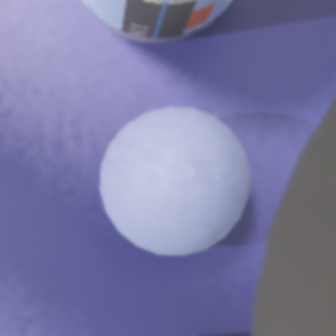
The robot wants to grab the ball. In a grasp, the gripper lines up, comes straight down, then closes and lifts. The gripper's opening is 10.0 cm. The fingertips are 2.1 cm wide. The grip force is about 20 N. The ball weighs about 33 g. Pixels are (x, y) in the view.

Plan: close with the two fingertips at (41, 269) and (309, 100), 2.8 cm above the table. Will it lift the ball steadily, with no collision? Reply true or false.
true
